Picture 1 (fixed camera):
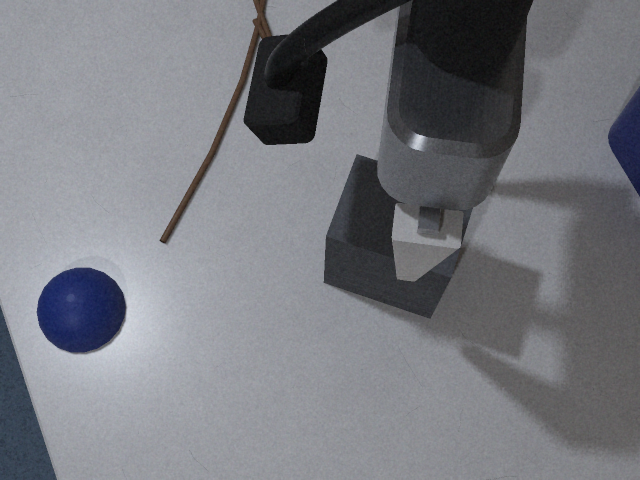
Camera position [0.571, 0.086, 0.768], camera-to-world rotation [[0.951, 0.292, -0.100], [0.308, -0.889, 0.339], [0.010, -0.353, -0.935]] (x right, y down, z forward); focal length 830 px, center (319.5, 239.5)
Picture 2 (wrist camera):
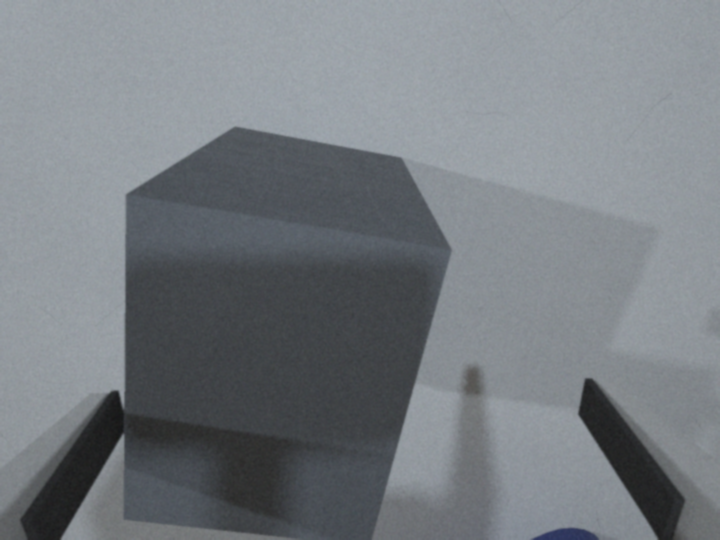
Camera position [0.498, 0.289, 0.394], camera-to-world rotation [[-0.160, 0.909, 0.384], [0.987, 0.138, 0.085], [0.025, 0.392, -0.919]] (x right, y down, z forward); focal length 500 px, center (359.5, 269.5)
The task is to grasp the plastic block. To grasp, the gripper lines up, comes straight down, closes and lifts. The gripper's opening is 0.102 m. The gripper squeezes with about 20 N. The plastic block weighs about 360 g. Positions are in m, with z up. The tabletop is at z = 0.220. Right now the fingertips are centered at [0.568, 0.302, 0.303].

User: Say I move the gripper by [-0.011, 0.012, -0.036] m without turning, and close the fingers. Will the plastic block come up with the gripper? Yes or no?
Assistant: No
